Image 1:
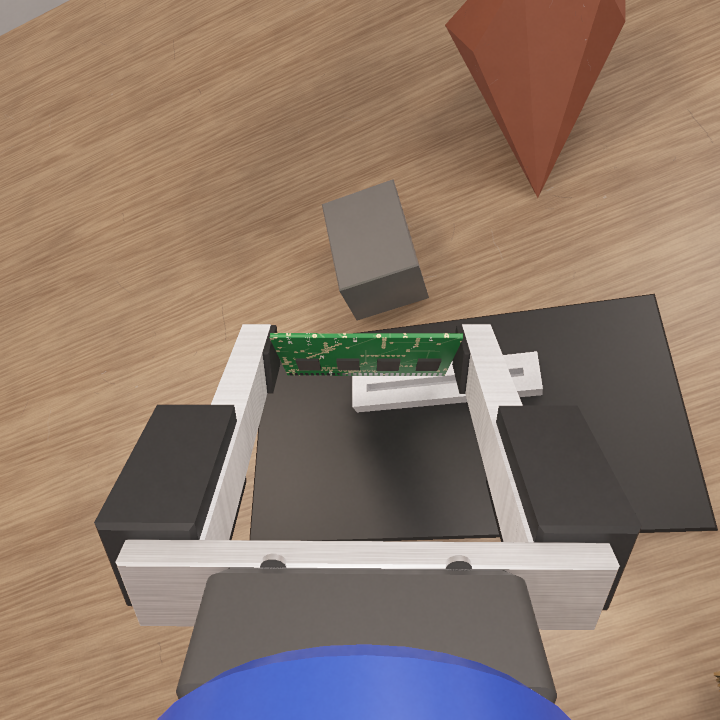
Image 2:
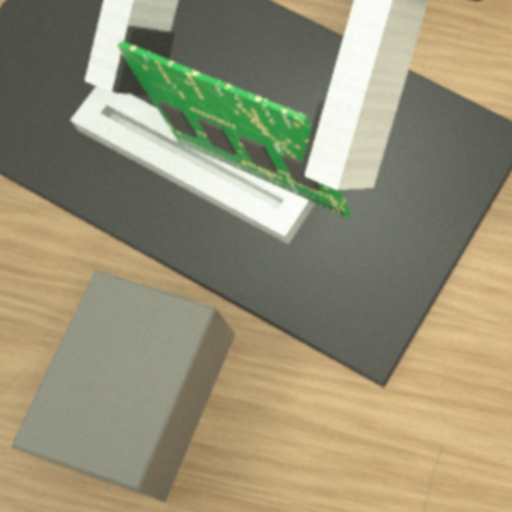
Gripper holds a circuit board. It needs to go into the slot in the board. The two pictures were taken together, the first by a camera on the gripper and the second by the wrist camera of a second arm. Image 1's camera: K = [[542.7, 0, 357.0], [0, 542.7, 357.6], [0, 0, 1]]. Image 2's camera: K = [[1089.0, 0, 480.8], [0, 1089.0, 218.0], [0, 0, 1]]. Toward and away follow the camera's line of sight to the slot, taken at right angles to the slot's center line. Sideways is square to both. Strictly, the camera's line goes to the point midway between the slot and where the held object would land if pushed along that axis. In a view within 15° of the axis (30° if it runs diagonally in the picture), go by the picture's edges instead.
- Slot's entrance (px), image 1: (442, 379)
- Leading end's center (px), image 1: (366, 373)
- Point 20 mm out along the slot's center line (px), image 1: (434, 359)
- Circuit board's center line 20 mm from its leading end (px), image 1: (366, 357)
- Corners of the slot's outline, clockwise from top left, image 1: (366, 384), (522, 367), (524, 375), (366, 391)
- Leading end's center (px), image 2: (262, 177)
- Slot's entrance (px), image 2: (190, 155)
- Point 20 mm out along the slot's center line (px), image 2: (173, 125)
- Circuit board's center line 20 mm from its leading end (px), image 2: (237, 132)
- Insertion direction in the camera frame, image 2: [-0.02, 0.35, 0.93]
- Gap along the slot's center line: 14.5 mm
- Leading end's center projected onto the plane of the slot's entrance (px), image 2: (270, 197)
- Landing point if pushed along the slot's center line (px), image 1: (375, 387)

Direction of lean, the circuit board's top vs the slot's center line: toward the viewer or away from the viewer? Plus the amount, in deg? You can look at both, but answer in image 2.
16.1 degrees away

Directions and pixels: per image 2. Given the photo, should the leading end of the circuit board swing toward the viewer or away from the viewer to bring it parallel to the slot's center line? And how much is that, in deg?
16.1 degrees away

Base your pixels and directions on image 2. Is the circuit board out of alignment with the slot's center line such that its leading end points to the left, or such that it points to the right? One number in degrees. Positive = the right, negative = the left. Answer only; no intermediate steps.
2.7

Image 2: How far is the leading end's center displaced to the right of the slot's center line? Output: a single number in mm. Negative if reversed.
14.7

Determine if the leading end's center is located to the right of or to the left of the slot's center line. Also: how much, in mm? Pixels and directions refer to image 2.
14.7 mm right

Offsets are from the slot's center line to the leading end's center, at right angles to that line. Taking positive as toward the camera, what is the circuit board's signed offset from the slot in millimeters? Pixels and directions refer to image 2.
+22.5 mm

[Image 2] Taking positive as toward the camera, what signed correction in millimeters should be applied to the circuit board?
-22.5 mm

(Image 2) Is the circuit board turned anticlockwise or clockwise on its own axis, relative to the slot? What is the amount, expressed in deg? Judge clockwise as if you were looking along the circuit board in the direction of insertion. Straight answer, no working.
1.3 degrees clockwise
